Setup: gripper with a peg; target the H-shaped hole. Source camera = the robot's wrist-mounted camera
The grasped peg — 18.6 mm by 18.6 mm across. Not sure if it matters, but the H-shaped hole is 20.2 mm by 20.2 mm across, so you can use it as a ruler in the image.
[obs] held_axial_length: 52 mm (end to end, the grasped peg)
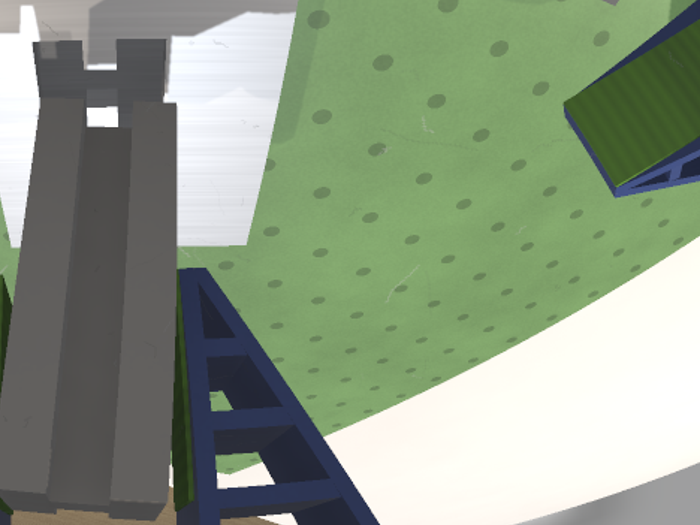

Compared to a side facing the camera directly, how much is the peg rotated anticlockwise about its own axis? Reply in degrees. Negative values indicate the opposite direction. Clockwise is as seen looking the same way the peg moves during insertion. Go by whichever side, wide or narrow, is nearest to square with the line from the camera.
2.3
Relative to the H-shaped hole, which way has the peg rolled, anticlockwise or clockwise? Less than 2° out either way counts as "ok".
ok
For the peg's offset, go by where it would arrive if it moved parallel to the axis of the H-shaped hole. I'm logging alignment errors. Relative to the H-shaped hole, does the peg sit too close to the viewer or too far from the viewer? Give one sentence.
It sits too close to the viewer.
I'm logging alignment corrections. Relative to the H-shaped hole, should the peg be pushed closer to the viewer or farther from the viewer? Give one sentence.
It should be pushed farther from the viewer.
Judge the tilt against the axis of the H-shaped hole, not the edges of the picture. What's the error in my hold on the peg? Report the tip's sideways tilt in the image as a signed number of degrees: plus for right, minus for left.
3.1°
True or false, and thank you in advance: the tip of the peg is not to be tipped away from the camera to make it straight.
False
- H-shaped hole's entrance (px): (101, 88)
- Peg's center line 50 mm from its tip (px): (81, 489)
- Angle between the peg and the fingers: 6.3°
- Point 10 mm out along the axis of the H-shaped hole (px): (101, 133)
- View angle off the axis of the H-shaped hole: 42.5°
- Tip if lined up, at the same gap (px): (101, 144)
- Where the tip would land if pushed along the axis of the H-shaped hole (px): (108, 85)
